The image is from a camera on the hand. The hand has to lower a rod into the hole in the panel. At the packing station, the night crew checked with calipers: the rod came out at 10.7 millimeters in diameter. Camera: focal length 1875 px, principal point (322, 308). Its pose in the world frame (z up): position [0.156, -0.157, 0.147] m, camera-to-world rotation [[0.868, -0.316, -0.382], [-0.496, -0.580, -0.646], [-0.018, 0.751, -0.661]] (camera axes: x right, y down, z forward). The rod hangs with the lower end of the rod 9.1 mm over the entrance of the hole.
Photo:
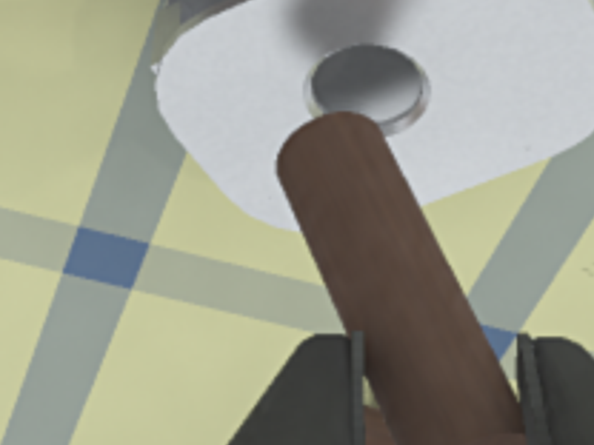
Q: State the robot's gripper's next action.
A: Tilt the rod's rear end 19° left, pivoting on its tip. Move the rod 3.4 mm right. Then guide it straight in.
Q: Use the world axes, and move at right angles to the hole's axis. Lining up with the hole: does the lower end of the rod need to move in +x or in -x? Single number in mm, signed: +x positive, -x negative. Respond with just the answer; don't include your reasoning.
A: +2.8
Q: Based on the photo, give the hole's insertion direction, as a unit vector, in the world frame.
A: [0.00, 0.00, -1.00]
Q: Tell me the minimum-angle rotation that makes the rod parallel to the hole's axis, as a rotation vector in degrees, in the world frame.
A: [-8, -17, 0]
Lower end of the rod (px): (330, 156)
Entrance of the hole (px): (366, 92)
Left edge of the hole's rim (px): (310, 92)
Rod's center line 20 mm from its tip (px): (400, 305)
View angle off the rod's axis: 46°
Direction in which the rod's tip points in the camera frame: [-0.30, -0.70, 0.65]
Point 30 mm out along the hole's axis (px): (365, 326)
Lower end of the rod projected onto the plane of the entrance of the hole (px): (331, 90)
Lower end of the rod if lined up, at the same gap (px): (366, 158)
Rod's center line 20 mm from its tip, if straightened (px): (326, 316)
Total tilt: 19°
